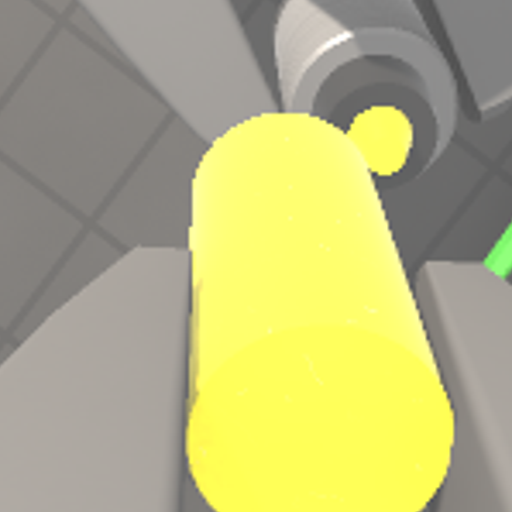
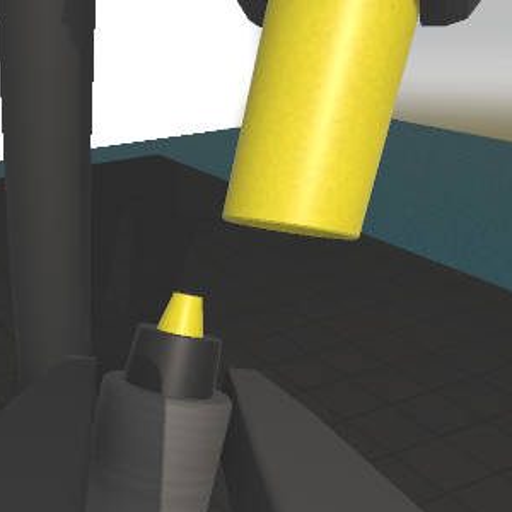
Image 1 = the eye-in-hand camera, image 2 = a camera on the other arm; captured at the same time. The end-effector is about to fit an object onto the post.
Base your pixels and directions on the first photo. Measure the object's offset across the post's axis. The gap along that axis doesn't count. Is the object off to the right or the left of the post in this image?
The left
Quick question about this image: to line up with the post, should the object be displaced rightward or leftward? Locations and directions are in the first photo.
It should be displaced rightward.
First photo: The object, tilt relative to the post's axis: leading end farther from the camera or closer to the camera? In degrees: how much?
Farther, 1°
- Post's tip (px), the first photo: (386, 155)
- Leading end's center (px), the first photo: (281, 199)
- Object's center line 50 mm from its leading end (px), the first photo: (318, 437)
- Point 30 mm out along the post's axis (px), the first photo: (423, 264)
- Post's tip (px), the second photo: (188, 295)
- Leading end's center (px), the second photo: (288, 229)
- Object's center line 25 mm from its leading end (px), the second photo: (333, 42)
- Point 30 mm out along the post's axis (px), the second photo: (232, 93)
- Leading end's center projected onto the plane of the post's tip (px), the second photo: (267, 311)
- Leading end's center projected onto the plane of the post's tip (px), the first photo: (276, 159)
